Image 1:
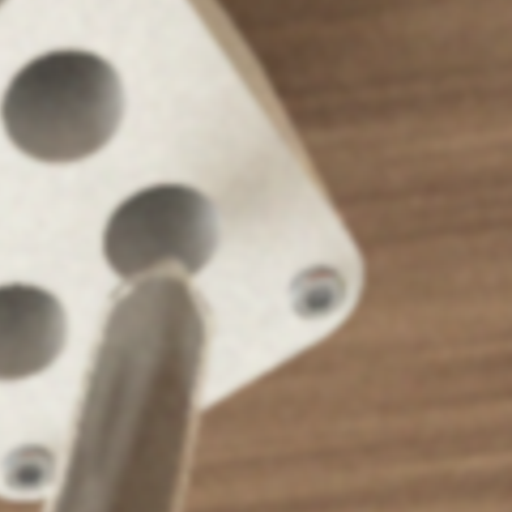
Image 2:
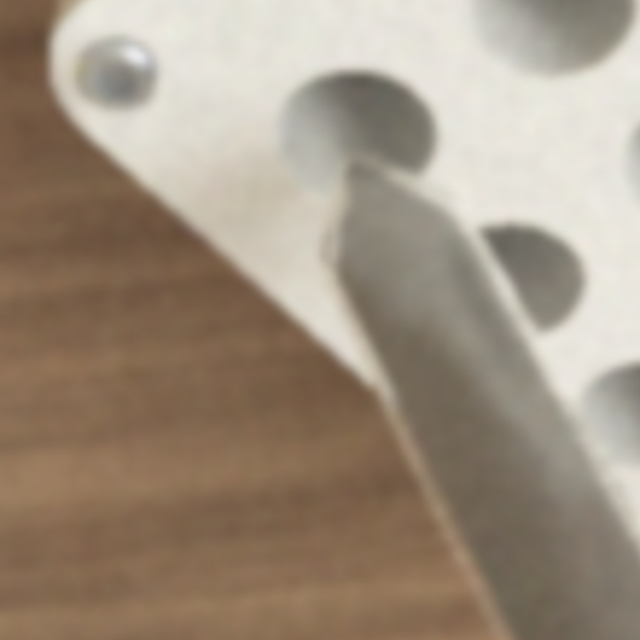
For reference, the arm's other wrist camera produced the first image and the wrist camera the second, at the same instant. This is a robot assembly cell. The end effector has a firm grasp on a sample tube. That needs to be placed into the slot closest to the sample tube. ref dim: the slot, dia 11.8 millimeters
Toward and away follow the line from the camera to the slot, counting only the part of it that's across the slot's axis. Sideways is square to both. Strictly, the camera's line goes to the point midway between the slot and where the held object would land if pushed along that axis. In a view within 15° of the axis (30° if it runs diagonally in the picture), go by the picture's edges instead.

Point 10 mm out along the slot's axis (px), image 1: [182, 291]
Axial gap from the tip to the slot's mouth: 4.7 mm
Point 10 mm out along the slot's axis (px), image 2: [353, 226]
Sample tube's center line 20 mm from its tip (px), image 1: [141, 389]
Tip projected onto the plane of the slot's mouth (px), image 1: [160, 244]

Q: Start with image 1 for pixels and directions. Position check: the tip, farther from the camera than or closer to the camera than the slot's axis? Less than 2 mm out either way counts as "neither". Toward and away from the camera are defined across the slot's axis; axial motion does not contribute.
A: neither
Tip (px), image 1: [169, 269]
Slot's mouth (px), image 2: [355, 137]
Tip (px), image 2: [355, 169]
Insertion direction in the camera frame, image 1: [-0.05, -0.60, 0.80]
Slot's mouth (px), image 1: [162, 236]

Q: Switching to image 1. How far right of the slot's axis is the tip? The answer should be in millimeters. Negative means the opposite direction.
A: -0.4

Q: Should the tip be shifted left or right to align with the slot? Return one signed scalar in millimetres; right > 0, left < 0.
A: +0.4
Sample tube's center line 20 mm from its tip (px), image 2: [446, 342]

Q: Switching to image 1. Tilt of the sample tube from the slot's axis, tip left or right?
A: Right

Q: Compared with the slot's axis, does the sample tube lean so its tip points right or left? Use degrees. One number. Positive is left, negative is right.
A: -17
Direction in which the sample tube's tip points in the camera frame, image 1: [0.26, -0.60, 0.76]
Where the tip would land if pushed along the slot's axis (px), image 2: [356, 128]

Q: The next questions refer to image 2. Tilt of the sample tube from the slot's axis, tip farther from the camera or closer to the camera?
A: Farther

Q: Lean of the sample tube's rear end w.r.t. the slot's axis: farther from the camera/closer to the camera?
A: Closer
